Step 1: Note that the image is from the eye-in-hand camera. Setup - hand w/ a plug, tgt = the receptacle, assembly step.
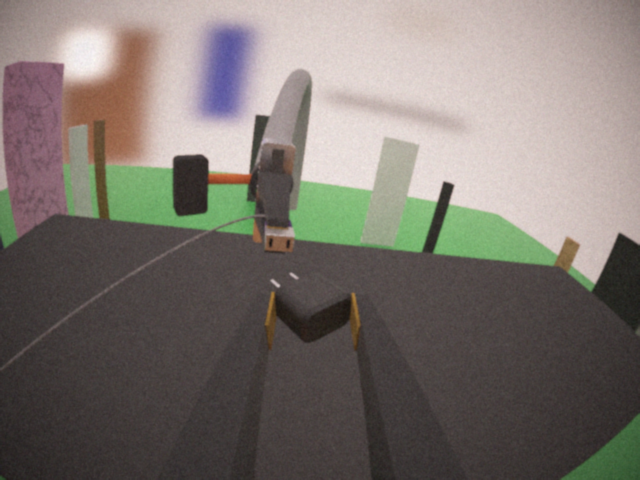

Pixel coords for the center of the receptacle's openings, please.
[279, 243]
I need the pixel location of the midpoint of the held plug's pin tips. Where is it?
[281, 281]
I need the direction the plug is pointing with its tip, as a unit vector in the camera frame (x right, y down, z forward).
[-0.62, -0.32, 0.72]
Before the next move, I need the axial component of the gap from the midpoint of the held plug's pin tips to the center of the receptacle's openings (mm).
50.2 mm
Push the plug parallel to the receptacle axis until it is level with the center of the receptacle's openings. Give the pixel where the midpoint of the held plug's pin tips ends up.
[276, 243]
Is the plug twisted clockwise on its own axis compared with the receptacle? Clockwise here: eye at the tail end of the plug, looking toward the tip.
No
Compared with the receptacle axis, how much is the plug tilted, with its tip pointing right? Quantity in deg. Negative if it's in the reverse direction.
-28
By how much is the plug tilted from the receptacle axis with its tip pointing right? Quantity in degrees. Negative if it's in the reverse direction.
-28
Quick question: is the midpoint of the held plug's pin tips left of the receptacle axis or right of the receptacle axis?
Left
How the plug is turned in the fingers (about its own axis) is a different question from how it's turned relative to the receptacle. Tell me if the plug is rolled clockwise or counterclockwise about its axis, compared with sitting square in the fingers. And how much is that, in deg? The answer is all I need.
0 deg
